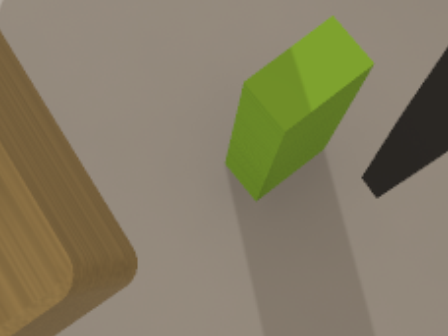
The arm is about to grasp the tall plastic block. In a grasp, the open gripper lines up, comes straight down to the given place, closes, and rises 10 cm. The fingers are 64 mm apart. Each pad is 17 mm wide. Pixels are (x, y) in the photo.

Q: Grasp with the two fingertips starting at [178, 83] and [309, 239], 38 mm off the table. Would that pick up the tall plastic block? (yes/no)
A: yes
